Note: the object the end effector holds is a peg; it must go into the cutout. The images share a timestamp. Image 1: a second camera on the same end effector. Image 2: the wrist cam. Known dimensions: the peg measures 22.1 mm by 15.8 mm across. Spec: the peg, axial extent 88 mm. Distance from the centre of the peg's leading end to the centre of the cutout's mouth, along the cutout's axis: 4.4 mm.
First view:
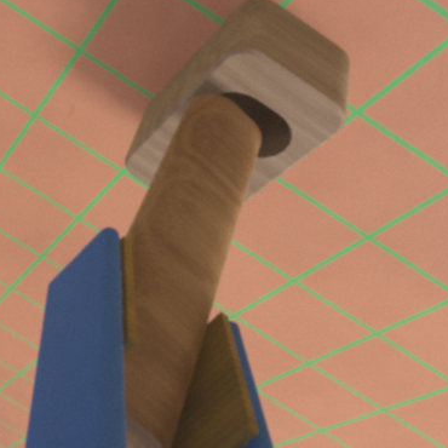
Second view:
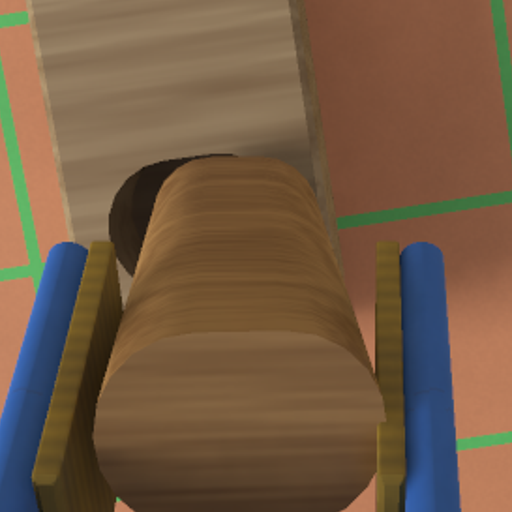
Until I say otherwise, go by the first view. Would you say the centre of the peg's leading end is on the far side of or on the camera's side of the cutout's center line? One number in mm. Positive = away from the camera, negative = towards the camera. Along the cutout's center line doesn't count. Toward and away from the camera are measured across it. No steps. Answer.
-1.5
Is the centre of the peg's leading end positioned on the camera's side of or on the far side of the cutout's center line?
Camera's side
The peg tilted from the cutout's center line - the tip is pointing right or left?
Right
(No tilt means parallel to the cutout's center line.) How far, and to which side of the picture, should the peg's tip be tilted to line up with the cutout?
3° to the left
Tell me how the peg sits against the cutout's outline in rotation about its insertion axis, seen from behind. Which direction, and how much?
Clockwise, 8 degrees
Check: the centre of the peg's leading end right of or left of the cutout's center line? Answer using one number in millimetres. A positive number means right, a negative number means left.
-5.9
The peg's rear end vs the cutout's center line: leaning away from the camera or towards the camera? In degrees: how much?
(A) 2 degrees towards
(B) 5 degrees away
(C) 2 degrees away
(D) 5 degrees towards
D
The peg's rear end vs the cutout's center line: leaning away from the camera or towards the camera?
Towards
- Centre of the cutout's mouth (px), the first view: [246, 125]
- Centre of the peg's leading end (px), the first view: [222, 126]
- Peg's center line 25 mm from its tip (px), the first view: [199, 186]
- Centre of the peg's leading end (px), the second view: [236, 214]
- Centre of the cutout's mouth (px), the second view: [198, 224]
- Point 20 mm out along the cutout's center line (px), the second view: [179, 247]
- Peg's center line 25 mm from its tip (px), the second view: [237, 253]
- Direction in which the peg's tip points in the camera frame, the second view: [-0.09, -0.23, 0.97]
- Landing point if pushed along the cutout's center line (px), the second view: [239, 210]
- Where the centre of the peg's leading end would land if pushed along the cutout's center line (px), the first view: [225, 116]
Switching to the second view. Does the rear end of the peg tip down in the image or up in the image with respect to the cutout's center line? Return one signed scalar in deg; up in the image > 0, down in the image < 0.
-3
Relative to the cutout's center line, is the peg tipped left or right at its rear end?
Right
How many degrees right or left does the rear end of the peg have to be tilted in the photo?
5° left.
